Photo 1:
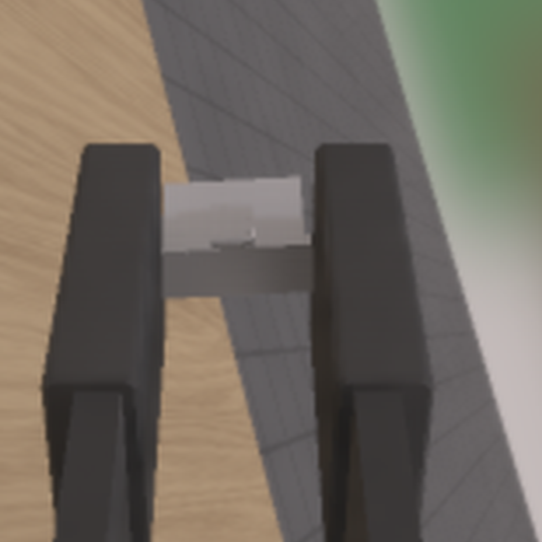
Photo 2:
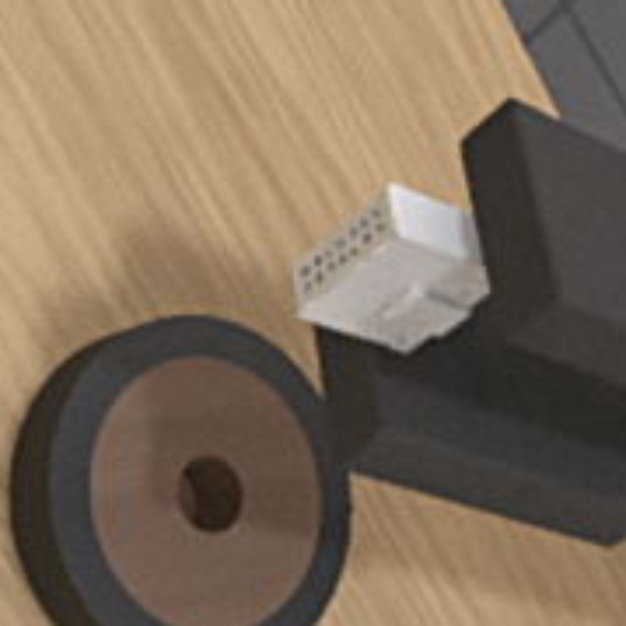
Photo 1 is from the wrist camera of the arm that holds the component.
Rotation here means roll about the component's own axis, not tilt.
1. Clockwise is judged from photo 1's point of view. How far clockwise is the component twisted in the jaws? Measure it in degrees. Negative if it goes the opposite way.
-3
